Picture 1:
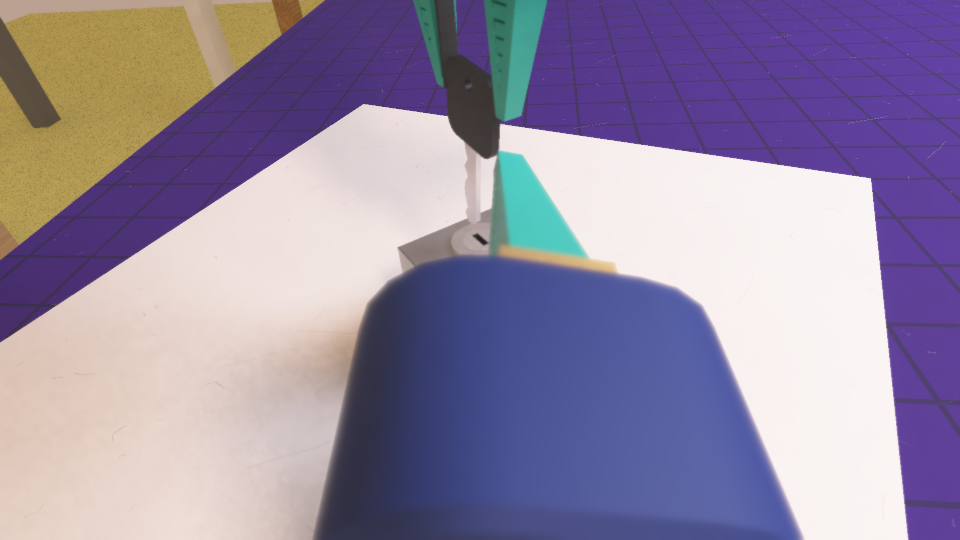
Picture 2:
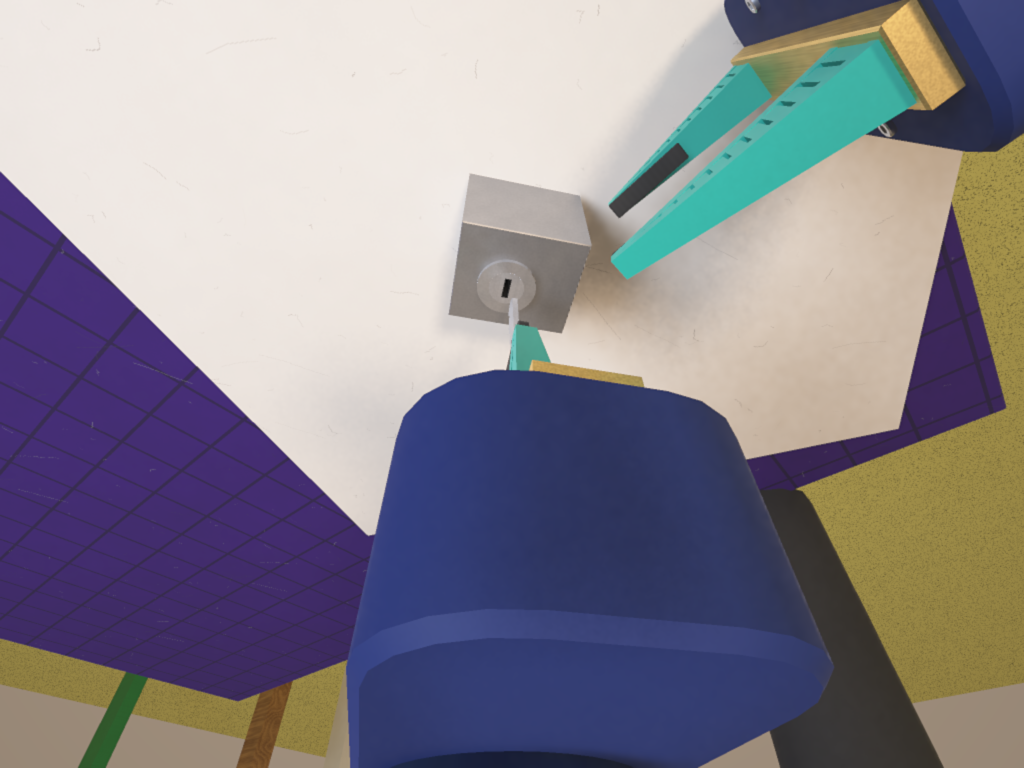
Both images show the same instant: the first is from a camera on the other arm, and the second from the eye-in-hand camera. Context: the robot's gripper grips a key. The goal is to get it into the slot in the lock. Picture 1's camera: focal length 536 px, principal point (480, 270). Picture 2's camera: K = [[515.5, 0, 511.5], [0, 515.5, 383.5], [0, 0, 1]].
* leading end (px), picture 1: (472, 221)
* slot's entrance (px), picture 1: (480, 239)
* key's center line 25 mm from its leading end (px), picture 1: (472, 166)
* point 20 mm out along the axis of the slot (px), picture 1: (476, 195)
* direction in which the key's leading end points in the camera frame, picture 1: [-0.01, 0.70, 0.72]
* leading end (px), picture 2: (512, 303)
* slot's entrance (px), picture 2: (506, 288)
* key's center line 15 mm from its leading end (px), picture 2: (513, 323)
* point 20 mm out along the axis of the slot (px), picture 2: (505, 318)
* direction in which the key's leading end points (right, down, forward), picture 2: [-0.02, -0.58, 0.82]
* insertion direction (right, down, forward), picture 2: [0.00, -0.68, 0.73]
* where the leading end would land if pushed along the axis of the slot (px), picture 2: (512, 290)
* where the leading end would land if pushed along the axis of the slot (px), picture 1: (474, 241)

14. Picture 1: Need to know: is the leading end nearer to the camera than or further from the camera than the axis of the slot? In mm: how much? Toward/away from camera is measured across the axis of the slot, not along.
nearer, 1 mm

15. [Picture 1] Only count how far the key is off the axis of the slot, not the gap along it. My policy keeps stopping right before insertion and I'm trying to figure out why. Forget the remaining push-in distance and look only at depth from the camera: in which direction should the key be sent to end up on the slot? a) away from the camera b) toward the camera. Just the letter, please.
a

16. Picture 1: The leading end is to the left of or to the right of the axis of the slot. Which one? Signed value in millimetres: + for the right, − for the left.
-2

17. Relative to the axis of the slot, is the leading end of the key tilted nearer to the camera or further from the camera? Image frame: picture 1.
further

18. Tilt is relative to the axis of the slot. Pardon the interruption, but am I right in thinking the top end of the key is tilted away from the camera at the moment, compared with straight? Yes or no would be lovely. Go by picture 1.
No

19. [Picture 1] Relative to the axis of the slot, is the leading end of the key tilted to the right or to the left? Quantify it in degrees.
left, 4 degrees
